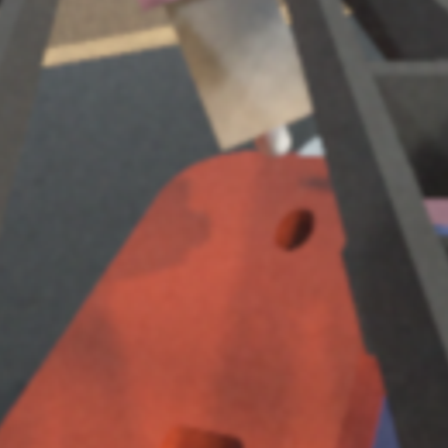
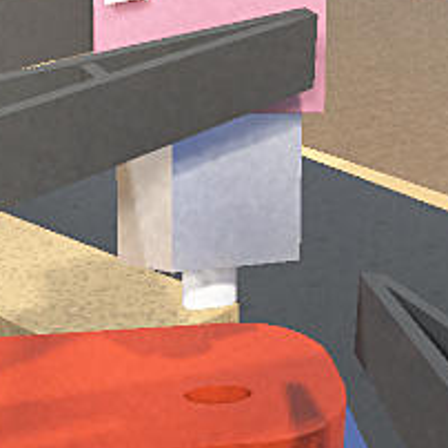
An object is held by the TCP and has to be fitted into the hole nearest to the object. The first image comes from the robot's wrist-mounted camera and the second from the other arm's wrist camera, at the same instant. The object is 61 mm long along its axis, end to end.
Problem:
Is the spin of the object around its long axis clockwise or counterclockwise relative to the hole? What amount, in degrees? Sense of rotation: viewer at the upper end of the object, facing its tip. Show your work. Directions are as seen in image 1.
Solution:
Across its tip, its midline runs from (258, 150) to (288, 137)
Matched to the hole, that would run from (259, 146) to (288, 141)
So it's rolled about 30° counterclockwise
So: counterclockwise, 30°

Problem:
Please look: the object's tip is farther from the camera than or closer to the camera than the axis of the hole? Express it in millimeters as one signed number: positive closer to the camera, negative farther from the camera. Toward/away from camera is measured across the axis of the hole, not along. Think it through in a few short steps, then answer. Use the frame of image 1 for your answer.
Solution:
Image 1: tip at (273, 143), hole at (295, 228)
Image 2: tip at (209, 304), hole at (218, 394)
Let g be the gap along the axis, d the offset away from image 1's camera, and s the offset to the right in image 1
s ≈ -1.4 mm
In image 1 it looks 9.4 mm out along the axis: 0.82 g + 0.58 d = 9.4
In image 2 it looks -1.1 mm across the axis (right is positive): 0.88 d + 0.47 s = -1.1
Solving: g = 11.8 mm, d = -0.5 mm
So: +0.5

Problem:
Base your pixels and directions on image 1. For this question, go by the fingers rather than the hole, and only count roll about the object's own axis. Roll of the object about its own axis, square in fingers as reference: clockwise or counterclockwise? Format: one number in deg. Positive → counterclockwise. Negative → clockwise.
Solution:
+4

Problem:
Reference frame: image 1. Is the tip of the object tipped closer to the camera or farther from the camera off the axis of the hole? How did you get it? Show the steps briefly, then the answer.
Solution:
If it were straight, the object would be seen about 60° from end-on
It's seen about 68° from end-on
Its upper end leans 68 - 60 = 8° farther from the camera, so its tip points closer to the camera
So: closer

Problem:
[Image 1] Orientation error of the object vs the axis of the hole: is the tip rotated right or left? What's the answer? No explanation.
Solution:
right

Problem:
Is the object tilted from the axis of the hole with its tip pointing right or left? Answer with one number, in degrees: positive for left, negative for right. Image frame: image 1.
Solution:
-14
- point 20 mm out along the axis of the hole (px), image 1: (277, 78)
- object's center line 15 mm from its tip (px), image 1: (226, 27)
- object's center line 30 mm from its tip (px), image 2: (209, 48)
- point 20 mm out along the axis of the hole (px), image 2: (218, 246)
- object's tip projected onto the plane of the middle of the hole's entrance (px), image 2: (209, 390)
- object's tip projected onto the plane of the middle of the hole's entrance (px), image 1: (284, 232)
